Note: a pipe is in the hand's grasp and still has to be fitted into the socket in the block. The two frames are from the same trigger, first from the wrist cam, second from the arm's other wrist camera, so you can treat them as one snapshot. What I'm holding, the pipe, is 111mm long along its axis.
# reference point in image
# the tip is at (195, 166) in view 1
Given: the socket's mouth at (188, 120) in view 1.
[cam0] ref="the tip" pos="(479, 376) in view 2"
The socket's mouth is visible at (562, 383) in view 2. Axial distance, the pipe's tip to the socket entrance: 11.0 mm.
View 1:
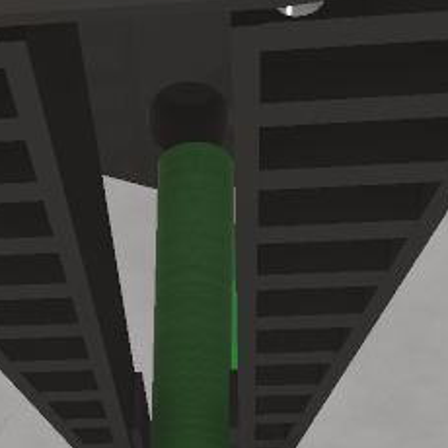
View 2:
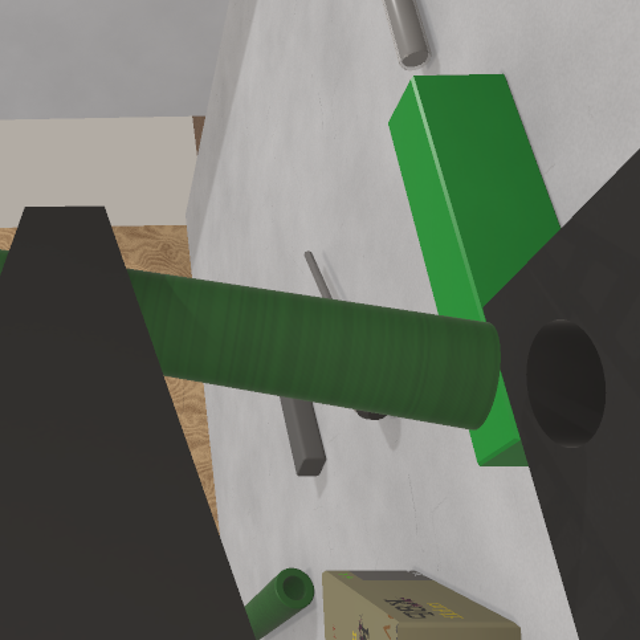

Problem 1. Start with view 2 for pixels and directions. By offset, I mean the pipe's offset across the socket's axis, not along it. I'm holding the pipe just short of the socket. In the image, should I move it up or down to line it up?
down
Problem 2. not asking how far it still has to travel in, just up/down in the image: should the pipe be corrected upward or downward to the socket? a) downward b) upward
a
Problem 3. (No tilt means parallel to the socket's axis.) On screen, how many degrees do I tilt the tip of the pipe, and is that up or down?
10.7°, up
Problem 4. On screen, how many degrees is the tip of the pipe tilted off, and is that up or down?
10.7°, down
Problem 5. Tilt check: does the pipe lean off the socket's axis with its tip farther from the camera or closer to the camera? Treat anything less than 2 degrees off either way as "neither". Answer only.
Closer
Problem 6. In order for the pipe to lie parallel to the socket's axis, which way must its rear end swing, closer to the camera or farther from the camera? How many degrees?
Closer, 9.2 degrees
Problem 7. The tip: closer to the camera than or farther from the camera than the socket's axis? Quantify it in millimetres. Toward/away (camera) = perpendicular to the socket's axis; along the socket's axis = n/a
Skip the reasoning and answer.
Farther, 3.5 mm
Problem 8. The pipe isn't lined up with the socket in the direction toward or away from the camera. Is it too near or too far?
Too far
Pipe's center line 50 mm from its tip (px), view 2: (169, 325)
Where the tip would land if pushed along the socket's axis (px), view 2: (549, 375)
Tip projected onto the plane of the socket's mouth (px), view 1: (196, 132)
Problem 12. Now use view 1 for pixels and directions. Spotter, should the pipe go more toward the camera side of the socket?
Yes
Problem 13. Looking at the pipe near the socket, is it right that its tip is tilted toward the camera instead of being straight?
Yes
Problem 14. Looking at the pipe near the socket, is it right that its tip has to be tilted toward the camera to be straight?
No
